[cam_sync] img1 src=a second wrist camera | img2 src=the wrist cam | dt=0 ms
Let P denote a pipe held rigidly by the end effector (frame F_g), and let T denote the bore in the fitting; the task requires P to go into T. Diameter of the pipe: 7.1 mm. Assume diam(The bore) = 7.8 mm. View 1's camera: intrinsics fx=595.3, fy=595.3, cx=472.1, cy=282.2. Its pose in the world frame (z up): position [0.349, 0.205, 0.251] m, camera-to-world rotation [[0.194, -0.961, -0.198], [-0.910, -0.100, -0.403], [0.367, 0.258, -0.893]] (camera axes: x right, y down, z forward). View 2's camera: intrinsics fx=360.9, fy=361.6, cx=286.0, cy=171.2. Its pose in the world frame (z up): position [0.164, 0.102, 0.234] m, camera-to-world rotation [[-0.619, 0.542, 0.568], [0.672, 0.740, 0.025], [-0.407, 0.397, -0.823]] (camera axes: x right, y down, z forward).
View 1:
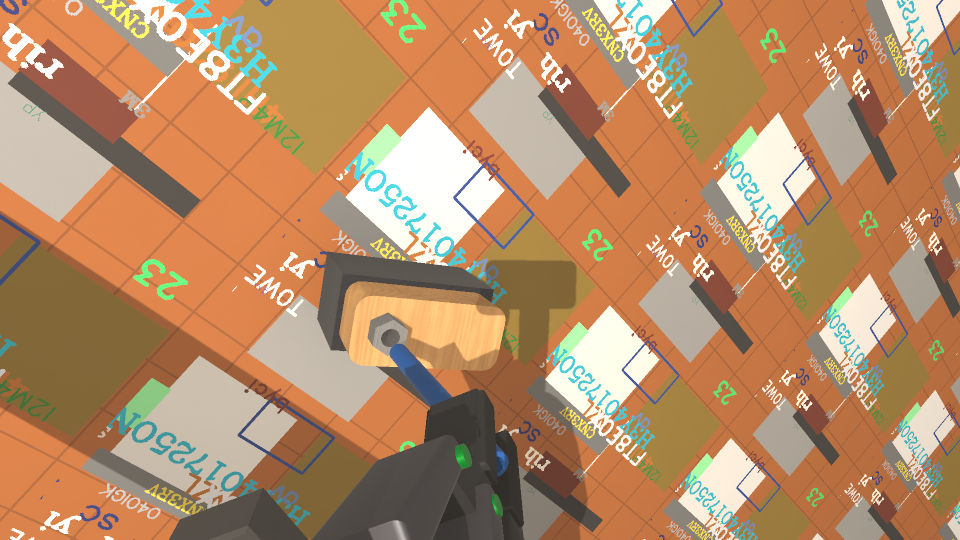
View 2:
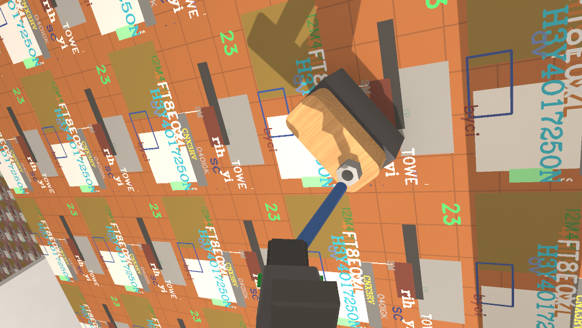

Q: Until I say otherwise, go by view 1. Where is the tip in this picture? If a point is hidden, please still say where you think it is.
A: (398, 352)
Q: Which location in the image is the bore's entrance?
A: (390, 338)
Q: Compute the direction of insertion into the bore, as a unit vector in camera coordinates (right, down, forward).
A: [-0.37, -0.26, 0.89]
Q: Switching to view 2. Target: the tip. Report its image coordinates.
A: (341, 187)
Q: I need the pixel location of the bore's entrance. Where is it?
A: (347, 175)
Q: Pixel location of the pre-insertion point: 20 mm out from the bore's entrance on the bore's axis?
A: (338, 189)
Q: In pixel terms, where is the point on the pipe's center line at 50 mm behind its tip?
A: (308, 233)
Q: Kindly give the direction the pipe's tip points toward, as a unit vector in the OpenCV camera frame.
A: [0.44, -0.43, 0.79]
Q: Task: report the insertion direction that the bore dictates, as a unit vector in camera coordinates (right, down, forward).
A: [0.41, -0.40, 0.82]
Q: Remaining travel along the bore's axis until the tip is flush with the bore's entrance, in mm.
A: 16 mm
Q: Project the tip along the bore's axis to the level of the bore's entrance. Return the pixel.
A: (348, 176)
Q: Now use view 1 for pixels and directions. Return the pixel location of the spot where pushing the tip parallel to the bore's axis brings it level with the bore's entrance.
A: (388, 338)
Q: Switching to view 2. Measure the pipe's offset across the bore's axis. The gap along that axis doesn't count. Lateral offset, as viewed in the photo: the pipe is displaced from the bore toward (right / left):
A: Right
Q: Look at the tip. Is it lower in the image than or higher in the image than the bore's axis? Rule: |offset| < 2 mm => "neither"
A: neither
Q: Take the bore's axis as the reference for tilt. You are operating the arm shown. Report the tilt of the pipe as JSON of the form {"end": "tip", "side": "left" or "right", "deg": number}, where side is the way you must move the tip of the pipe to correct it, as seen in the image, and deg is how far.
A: {"end": "tip", "side": "left", "deg": 2}
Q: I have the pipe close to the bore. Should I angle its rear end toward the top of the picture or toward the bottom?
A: Top
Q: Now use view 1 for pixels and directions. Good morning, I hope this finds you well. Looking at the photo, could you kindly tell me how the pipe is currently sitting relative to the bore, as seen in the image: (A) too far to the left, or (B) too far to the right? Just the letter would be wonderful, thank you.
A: A
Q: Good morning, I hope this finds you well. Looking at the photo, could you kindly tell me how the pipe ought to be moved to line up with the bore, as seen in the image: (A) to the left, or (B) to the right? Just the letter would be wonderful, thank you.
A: B
